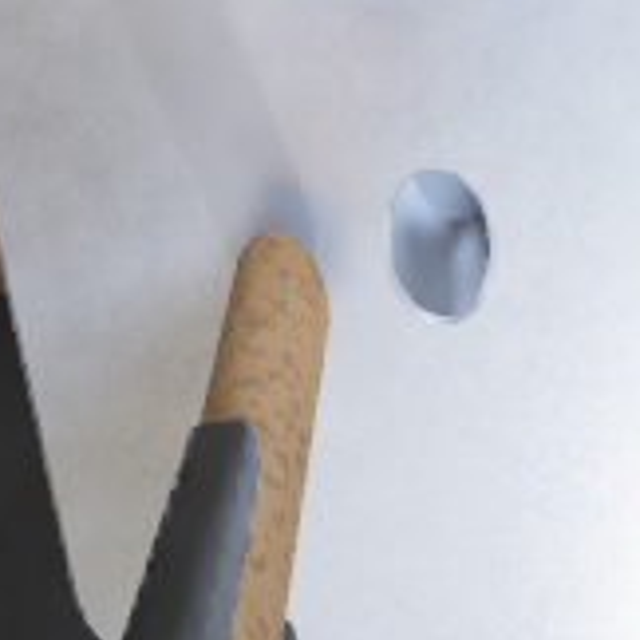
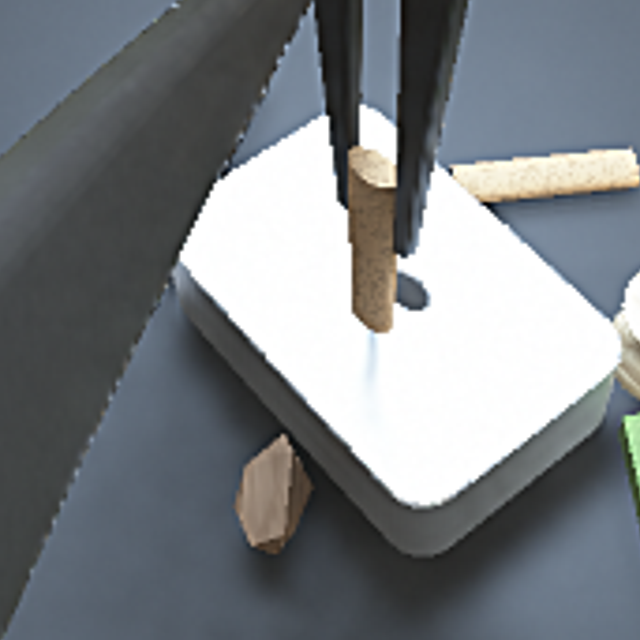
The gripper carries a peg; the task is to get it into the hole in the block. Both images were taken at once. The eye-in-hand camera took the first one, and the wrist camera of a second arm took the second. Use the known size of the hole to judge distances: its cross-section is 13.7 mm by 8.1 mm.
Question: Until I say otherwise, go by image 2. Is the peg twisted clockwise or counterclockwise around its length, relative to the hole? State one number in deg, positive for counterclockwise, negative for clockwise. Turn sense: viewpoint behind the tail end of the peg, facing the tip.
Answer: 3
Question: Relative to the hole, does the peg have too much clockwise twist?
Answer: No.
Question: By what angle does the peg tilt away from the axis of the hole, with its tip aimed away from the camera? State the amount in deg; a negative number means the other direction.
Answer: -2
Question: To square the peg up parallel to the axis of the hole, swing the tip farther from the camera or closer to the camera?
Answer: Farther
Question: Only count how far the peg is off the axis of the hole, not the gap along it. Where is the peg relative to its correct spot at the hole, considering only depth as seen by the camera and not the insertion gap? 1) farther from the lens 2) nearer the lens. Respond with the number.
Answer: 2
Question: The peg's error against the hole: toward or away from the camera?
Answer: Toward
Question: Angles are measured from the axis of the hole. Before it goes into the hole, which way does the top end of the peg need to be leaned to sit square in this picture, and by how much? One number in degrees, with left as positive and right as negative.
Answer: 2°
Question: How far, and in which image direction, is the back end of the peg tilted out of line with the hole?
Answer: 2° to the right
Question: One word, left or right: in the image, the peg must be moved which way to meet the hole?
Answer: right
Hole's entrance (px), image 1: (439, 248)
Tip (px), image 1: (282, 302)
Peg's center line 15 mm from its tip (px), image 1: (262, 406)
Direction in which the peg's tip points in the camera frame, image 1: [0.09, -0.60, 0.80]
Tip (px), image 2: (372, 314)
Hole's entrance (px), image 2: (406, 290)
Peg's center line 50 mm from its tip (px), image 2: (373, 176)
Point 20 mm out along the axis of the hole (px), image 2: (406, 242)
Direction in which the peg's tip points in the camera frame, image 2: [-0.06, 0.53, 0.85]
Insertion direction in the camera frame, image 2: [-0.03, 0.50, 0.87]
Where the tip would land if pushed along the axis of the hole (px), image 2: (372, 324)
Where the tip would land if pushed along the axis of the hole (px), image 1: (289, 273)
